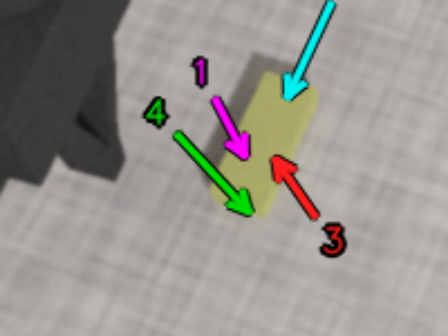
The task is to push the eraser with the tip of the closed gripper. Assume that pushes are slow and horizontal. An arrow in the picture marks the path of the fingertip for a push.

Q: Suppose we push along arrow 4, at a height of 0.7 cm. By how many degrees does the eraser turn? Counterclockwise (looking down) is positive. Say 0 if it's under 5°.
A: 38
